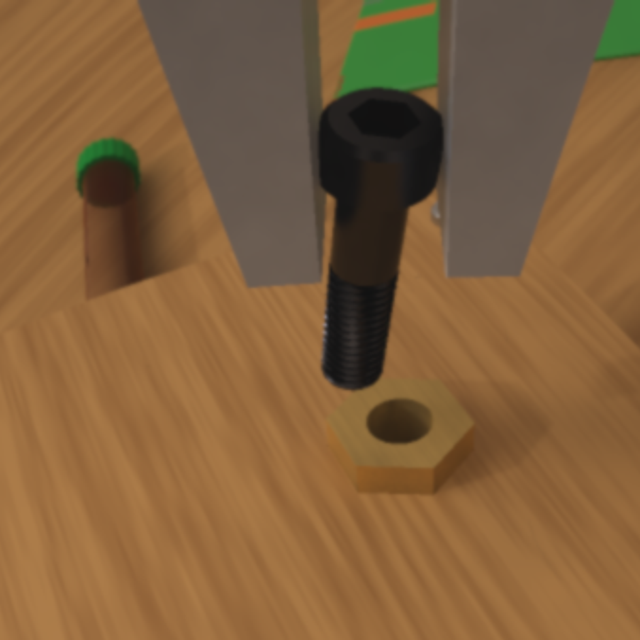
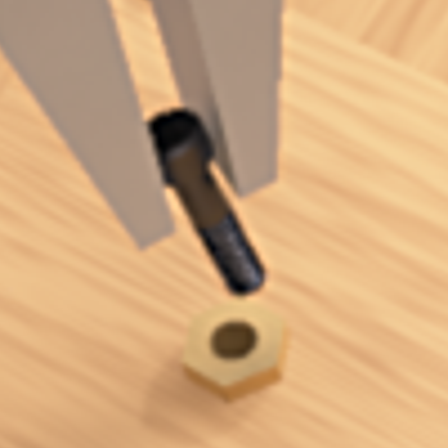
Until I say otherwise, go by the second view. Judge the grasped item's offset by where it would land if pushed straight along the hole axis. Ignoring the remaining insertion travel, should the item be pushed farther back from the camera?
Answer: No.
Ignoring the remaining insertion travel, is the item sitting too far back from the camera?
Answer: Yes.
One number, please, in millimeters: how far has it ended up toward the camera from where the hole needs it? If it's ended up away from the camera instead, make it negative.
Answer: -1.9 mm
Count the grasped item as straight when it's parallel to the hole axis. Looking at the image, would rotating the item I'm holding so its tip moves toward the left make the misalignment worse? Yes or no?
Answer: No
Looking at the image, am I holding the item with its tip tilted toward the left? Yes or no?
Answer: No
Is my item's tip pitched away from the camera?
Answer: No.
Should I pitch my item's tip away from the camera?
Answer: Yes.
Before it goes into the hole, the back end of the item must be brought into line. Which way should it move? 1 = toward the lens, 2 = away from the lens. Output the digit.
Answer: 1
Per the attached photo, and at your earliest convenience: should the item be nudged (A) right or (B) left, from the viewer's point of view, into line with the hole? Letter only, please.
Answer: B
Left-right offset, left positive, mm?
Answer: -3.2 mm
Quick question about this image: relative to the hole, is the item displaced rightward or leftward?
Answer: It's displaced rightward.
